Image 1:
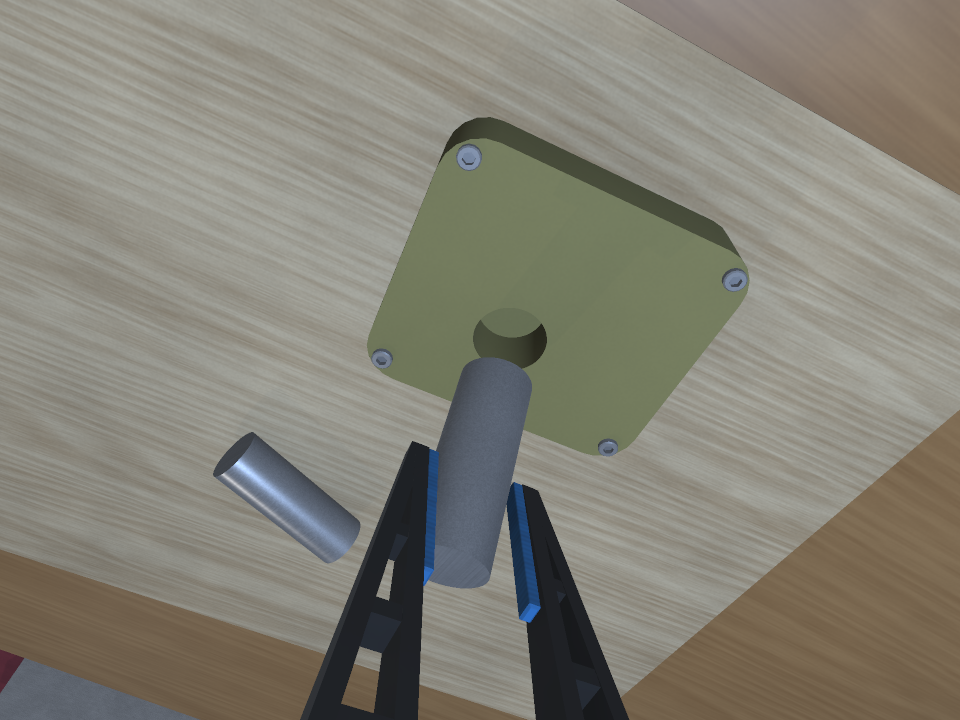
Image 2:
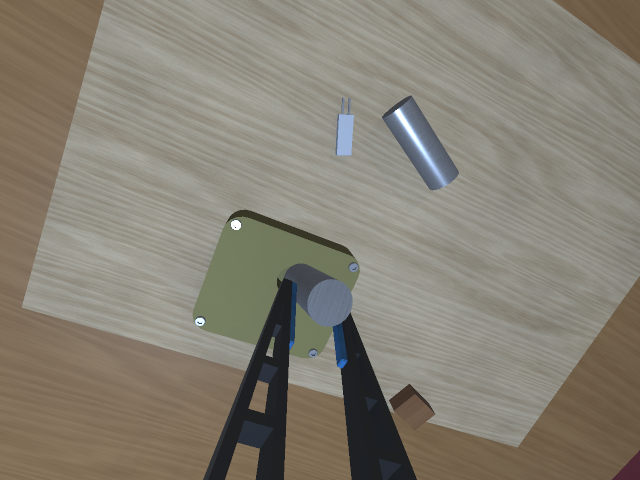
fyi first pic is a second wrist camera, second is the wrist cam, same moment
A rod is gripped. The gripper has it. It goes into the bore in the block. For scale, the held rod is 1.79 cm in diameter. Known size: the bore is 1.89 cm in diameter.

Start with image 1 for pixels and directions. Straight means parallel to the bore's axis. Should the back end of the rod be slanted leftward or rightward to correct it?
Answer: It should be slanted rightward.

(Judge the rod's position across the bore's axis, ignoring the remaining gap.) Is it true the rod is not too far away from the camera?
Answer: No

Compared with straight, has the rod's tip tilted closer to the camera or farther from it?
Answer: Closer to the camera.

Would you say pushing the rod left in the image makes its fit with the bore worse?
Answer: Yes
